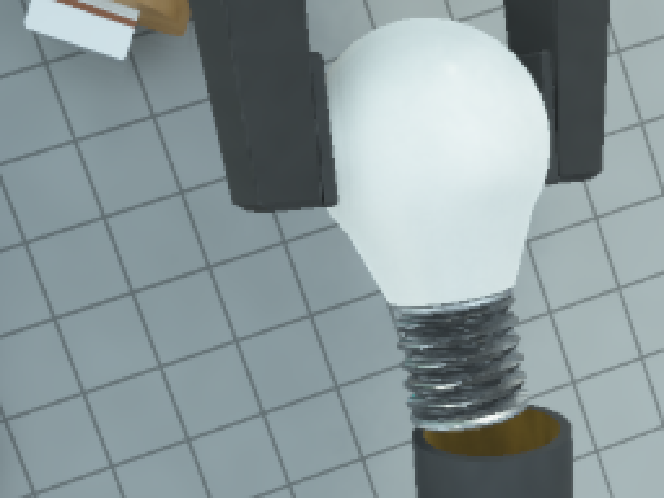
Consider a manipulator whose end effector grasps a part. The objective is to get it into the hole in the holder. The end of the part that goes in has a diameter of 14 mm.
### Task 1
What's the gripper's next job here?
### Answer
Swing the part's back end 5° right and 4° closer to the camera, pivoting on its leading end. Shift the part 2.5 mm right. Then slide it straight in.
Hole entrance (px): (492,429)
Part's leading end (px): (469,412)
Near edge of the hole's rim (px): (494,456)
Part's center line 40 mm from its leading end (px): (414,46)
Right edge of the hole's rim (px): (560,426)
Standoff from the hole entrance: 2.2 mm
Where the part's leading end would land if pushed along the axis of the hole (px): (470,431)
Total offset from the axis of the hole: 2.5 mm
